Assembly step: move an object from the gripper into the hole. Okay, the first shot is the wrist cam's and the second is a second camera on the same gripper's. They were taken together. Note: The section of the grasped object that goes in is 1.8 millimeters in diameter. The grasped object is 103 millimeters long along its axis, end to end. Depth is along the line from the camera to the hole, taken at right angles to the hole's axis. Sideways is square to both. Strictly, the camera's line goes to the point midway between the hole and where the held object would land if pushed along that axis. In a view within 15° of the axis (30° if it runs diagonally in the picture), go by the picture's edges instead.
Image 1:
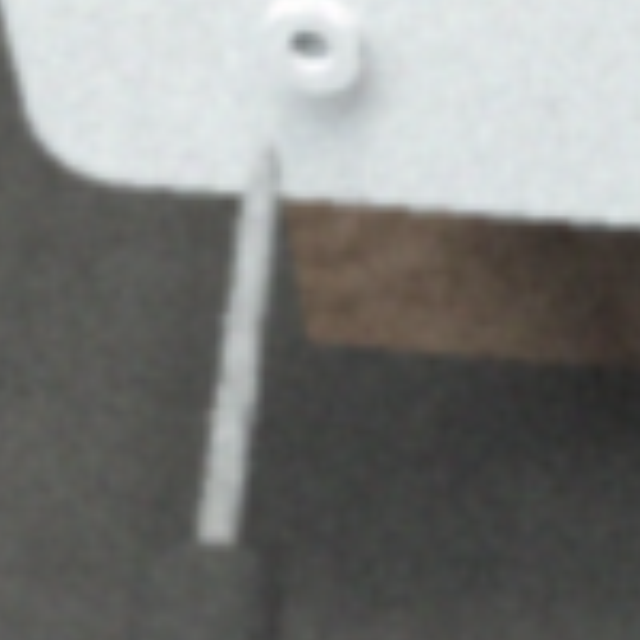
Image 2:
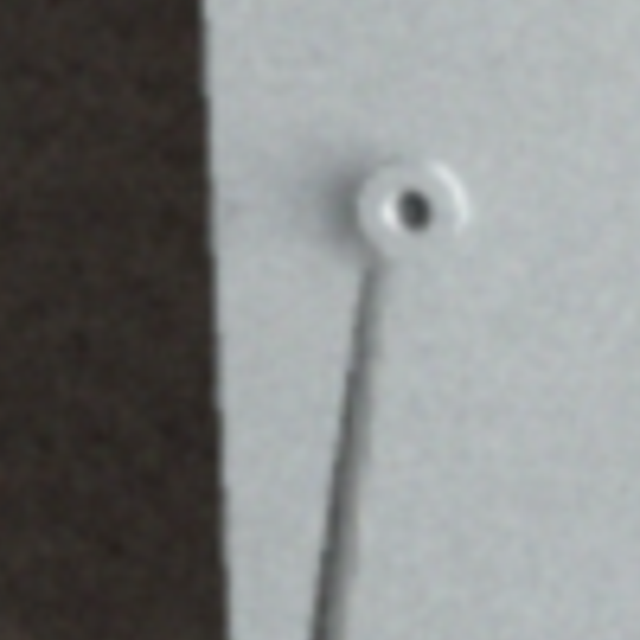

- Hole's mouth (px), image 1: (310, 51)
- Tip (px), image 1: (268, 142)
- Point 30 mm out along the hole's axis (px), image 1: (151, 407)
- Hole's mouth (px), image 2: (409, 212)
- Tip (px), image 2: (380, 255)
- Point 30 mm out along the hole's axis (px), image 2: (290, 386)
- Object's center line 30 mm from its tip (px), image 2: (337, 576)
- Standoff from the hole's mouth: 8.3 mm
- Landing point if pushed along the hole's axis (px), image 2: (410, 212)
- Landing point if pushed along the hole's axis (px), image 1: (309, 50)
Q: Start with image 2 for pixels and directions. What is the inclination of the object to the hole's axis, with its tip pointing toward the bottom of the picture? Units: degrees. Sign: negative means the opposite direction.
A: -13
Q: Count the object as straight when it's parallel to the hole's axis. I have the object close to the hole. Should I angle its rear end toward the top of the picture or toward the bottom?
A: Top
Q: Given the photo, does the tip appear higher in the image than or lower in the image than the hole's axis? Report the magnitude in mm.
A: 0.0 mm
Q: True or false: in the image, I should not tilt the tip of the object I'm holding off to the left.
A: True
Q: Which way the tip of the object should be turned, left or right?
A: It should be turned to the right.
